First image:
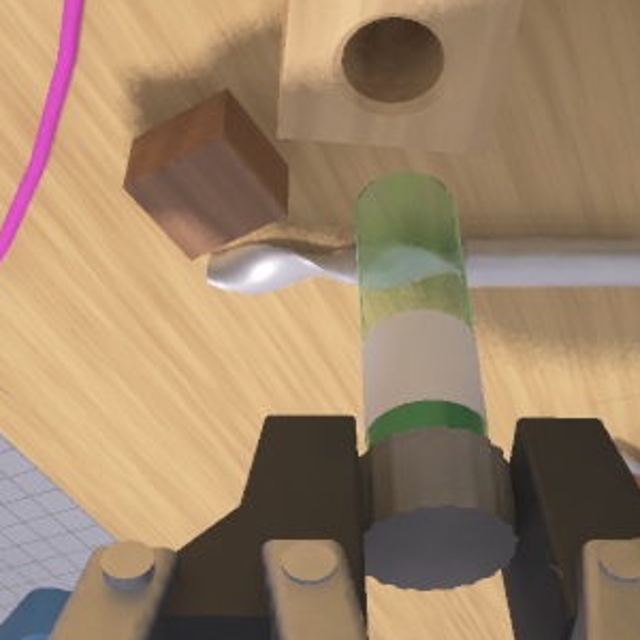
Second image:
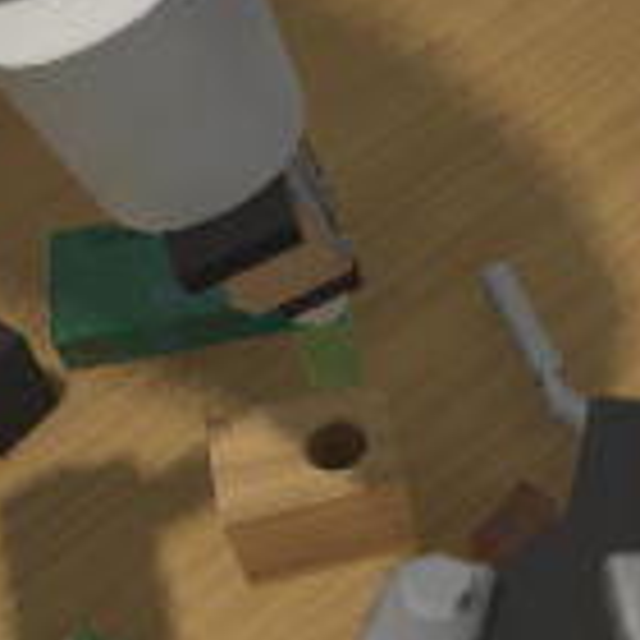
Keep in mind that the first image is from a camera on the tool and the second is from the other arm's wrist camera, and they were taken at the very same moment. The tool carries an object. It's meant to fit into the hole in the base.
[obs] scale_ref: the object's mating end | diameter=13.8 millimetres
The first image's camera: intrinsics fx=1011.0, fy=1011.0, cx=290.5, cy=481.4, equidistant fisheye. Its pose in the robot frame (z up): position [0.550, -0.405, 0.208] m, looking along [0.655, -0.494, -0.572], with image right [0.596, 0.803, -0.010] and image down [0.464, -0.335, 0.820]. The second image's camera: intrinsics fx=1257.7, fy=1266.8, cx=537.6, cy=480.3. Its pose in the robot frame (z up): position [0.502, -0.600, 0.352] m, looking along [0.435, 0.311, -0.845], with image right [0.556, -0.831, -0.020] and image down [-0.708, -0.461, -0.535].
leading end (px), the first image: x=404, y=206
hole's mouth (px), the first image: x=394, y=66
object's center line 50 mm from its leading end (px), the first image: x=433, y=511
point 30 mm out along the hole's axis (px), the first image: x=408, y=182
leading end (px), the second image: x=335, y=372
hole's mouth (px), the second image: x=334, y=442
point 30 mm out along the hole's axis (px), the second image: x=316, y=375
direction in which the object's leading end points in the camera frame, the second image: [0.02, 0.53, 0.84]
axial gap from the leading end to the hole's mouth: 29.2 mm
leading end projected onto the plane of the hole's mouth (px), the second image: x=352, y=437
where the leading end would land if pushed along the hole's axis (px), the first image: x=391, y=92

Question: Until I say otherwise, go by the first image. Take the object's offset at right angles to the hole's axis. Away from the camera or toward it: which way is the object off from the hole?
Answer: away

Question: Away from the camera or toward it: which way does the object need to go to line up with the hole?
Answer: toward
